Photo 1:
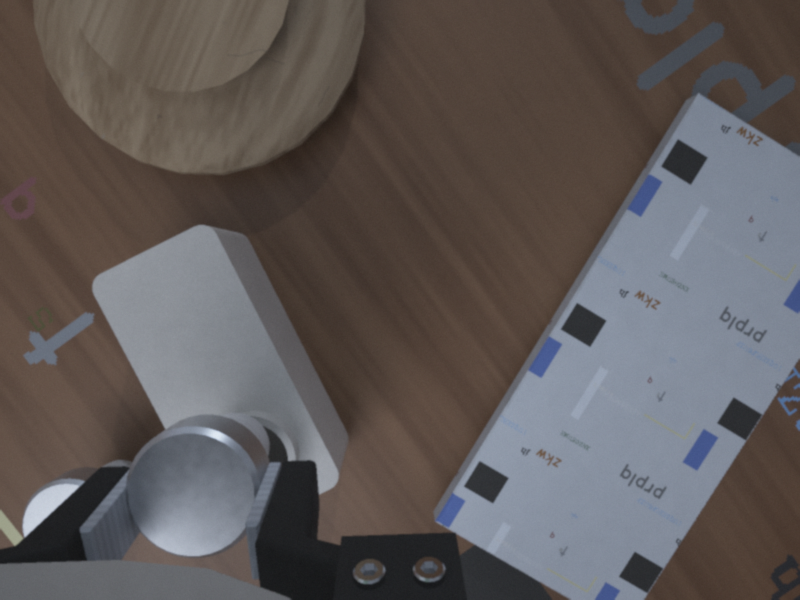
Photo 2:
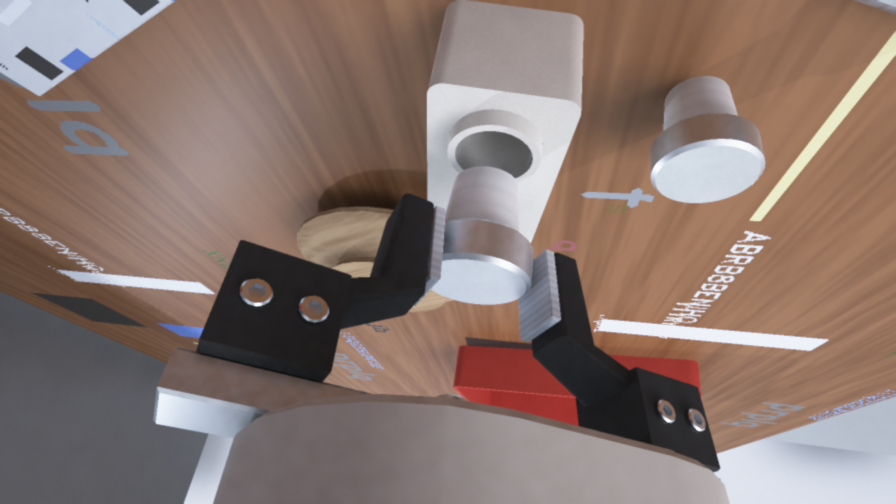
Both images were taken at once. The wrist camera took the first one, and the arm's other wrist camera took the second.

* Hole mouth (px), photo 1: (250, 461)
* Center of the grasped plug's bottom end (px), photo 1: (235, 446)
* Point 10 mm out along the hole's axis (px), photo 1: (237, 477)
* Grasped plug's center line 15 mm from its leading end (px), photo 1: (212, 471)
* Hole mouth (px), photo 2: (493, 157)
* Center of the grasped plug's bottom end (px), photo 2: (486, 186)
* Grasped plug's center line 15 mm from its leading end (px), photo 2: (479, 239)
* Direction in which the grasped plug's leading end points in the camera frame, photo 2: [0.15, -0.88, 0.46]
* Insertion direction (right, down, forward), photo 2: [0.15, -0.88, 0.46]
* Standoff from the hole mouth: 5 mm
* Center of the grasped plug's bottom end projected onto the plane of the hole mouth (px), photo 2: (488, 171)
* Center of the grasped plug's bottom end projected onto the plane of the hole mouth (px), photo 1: (241, 439)

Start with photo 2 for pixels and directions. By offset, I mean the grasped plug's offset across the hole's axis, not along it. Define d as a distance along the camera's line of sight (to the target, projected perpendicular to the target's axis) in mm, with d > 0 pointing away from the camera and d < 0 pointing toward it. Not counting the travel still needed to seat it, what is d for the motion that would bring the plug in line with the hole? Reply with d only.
-6

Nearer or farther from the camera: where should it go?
nearer
